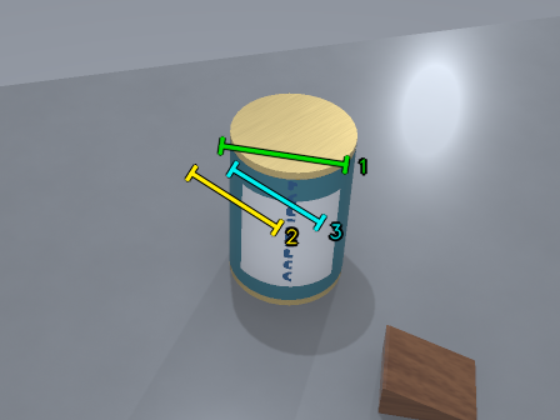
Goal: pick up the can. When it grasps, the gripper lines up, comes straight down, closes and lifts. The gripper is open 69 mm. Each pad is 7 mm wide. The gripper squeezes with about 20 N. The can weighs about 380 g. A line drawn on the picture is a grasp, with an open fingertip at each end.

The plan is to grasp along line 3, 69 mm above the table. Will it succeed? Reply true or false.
false
